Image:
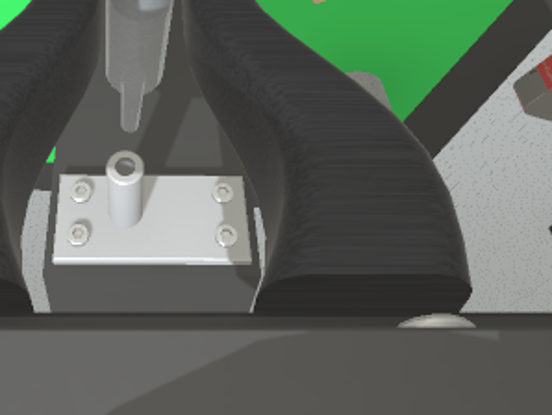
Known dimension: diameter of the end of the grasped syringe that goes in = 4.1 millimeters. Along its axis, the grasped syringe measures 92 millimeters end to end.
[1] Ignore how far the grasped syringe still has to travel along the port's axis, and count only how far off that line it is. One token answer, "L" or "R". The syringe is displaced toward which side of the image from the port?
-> R

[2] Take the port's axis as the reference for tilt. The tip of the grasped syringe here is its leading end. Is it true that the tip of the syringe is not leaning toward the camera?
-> Yes

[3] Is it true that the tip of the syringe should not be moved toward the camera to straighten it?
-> No

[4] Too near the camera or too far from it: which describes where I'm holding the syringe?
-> Too near the camera.

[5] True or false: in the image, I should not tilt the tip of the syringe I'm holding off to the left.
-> True

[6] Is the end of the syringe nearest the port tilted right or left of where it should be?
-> left
